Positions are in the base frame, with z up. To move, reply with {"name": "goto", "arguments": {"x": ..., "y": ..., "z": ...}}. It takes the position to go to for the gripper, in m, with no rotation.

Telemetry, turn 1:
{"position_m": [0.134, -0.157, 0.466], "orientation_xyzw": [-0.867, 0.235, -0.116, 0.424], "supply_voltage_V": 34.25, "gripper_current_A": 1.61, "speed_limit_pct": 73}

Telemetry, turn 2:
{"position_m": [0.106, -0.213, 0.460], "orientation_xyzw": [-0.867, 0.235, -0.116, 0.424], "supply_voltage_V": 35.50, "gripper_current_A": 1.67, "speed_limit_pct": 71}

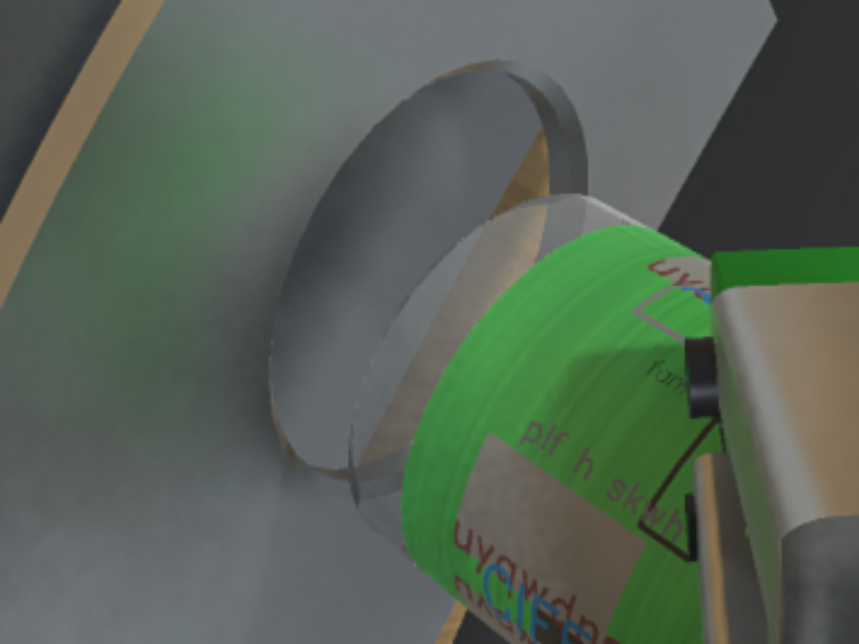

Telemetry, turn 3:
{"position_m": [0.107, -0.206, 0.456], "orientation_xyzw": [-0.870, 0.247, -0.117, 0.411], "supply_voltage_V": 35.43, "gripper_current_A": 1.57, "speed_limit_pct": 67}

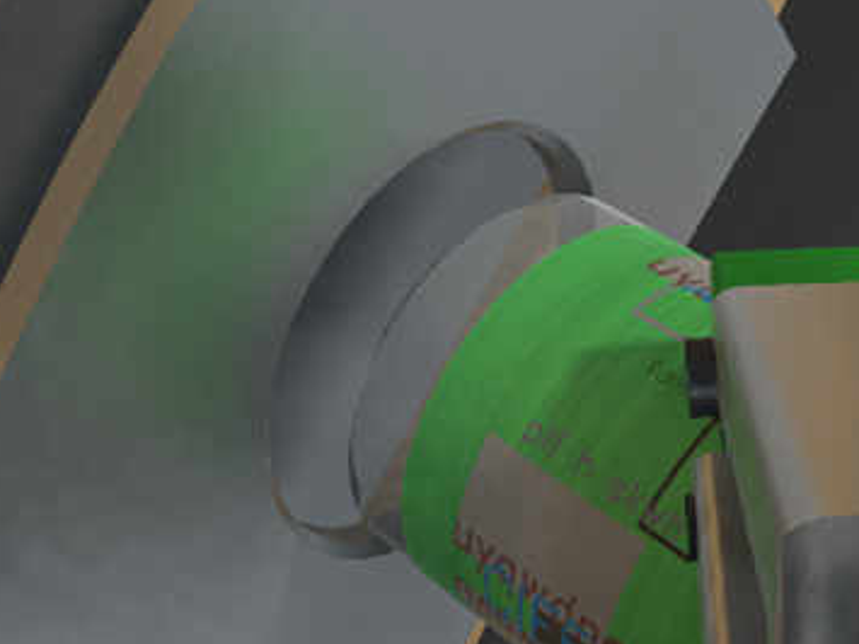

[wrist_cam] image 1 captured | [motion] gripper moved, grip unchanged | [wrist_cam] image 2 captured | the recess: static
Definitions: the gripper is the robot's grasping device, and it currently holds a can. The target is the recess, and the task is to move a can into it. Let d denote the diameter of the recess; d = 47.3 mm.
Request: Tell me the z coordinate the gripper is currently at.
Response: 0.456 m
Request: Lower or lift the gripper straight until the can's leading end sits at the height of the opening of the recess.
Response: {"name": "goto", "arguments": {"x": 0.107, "y": -0.206, "z": 0.452}}
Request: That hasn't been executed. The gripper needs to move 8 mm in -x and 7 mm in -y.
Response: {"name": "goto", "arguments": {"x": 0.099, "y": -0.213, "z": 0.456}}
